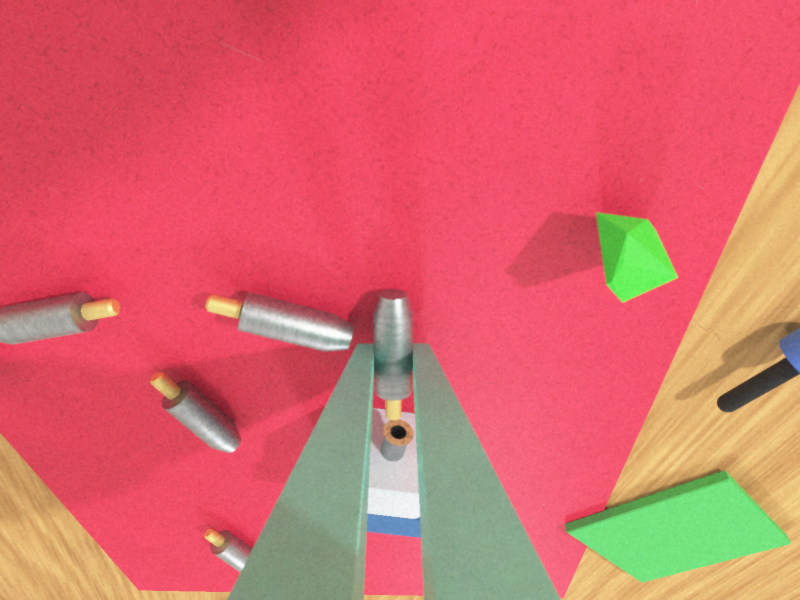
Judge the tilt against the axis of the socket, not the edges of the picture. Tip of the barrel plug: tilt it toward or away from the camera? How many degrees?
Away, 15°

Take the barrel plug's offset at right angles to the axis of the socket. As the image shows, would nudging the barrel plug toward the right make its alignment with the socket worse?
No

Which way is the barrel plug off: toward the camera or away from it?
Toward the camera, 0.9 mm.

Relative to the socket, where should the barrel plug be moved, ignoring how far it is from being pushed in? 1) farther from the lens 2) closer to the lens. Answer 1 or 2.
1

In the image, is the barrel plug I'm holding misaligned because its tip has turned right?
Yes

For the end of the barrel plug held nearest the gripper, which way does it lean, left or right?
left

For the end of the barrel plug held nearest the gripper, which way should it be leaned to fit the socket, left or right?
right
